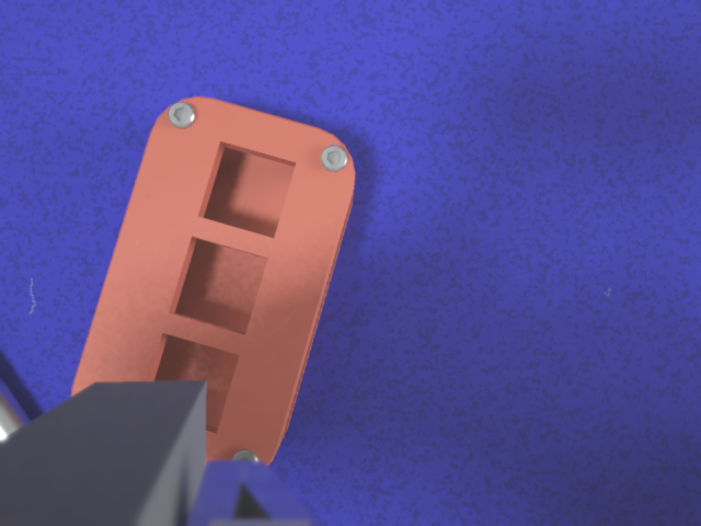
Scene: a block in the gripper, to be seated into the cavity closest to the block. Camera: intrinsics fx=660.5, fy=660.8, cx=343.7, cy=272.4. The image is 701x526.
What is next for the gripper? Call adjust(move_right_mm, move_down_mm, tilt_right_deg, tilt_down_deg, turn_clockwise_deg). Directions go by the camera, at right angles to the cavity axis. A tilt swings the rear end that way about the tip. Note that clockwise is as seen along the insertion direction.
adjust(-5.8, -1.8, -8, -2, 16)
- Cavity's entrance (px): (189, 382)
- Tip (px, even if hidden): (151, 434)
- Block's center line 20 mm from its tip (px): (121, 478)
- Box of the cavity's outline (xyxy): [138, 332, 239, 433]
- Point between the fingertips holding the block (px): (120, 498)
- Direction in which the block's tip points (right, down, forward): [-0.14, 0.02, 0.99]
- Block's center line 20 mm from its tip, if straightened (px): (93, 471)
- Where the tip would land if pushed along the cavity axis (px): (218, 391)
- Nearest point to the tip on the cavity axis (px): (107, 420)
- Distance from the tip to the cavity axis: 6 mm
